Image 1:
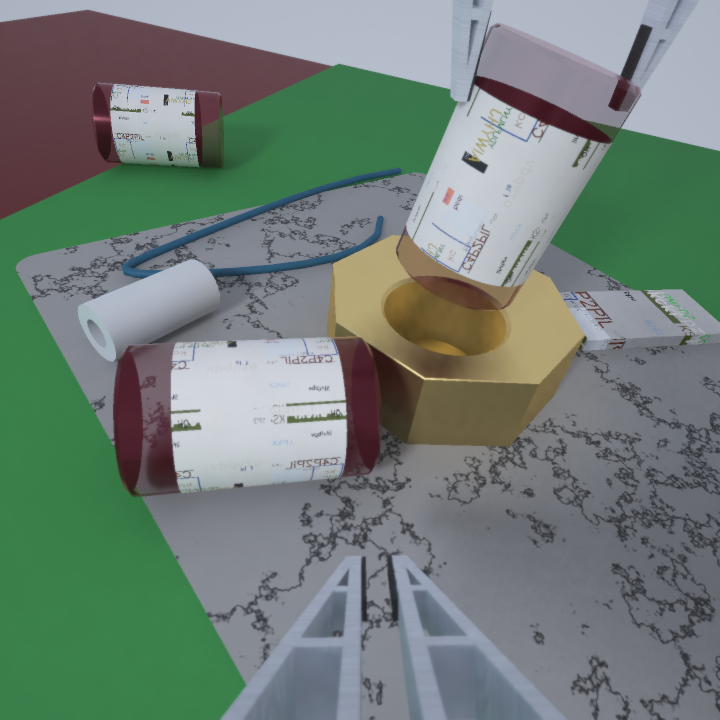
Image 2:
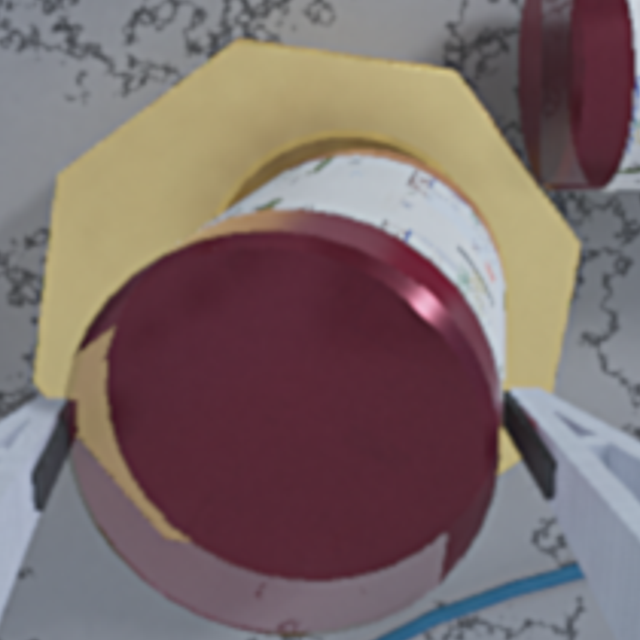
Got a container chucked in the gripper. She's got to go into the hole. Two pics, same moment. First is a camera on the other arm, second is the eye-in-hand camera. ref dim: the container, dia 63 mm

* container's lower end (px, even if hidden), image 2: [364, 286]
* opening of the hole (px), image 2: [344, 269]
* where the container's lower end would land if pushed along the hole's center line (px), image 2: [355, 262]
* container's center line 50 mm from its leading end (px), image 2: [329, 350]
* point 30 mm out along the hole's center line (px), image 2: [355, 299]
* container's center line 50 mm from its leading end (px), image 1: [503, 179]
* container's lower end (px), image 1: [453, 274]
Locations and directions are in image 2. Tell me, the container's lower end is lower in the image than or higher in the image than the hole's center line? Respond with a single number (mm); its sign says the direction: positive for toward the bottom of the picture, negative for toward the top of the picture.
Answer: -1.7
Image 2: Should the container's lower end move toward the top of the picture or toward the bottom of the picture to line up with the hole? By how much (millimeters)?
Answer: down, 1.7 mm
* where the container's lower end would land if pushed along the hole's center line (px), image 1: [442, 314]
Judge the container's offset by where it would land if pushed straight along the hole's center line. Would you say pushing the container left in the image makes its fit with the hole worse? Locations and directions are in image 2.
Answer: No
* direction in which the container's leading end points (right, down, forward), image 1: [-0.33, 0.73, 0.60]
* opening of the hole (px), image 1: [446, 312]
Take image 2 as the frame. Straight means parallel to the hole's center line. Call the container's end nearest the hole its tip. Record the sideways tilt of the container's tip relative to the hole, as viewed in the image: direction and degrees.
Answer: Right, 13°
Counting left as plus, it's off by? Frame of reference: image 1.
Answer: 1.4 mm
